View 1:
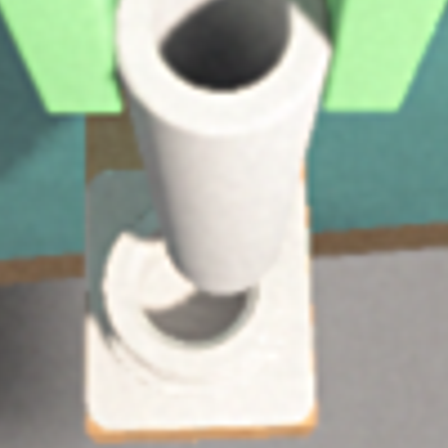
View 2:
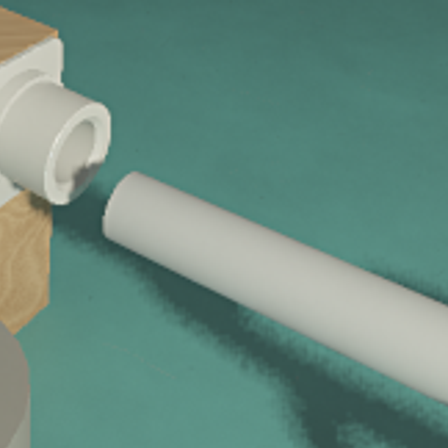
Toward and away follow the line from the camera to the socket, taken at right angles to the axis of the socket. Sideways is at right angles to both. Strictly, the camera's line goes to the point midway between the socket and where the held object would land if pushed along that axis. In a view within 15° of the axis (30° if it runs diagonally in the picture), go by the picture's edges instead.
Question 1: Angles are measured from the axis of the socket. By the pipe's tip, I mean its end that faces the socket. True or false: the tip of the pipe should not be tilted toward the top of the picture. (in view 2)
False
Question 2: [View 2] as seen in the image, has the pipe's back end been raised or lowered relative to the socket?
it's been raised.
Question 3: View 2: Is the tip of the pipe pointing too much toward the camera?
No
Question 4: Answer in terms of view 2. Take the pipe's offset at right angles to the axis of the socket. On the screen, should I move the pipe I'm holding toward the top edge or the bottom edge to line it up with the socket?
top
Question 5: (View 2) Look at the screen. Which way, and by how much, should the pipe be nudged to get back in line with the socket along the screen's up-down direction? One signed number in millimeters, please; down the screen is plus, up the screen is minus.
-8 mm
